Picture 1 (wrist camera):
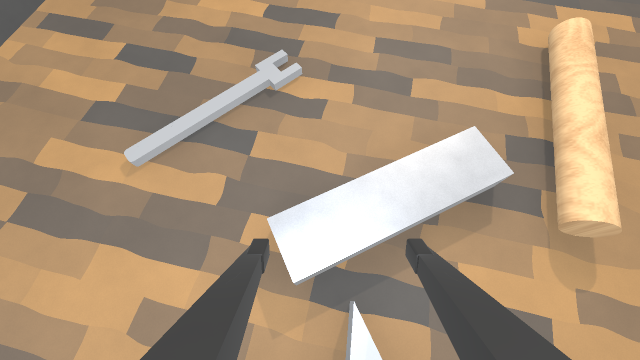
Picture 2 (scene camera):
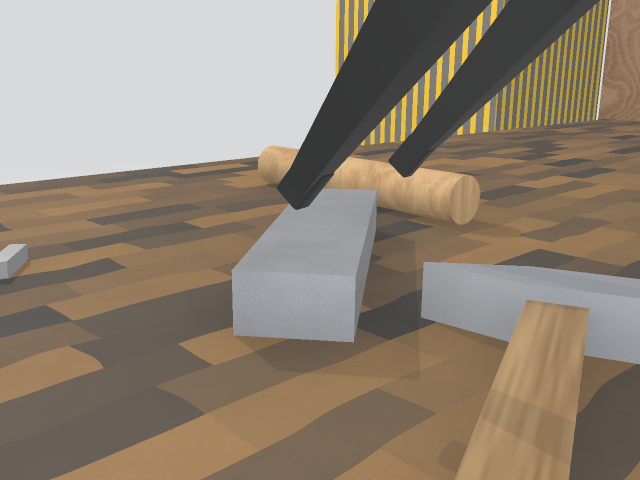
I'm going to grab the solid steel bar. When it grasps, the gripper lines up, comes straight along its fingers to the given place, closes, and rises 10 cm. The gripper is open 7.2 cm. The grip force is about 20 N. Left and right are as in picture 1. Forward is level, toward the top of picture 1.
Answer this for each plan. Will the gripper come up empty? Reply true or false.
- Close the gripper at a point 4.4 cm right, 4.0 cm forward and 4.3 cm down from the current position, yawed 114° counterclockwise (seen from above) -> false
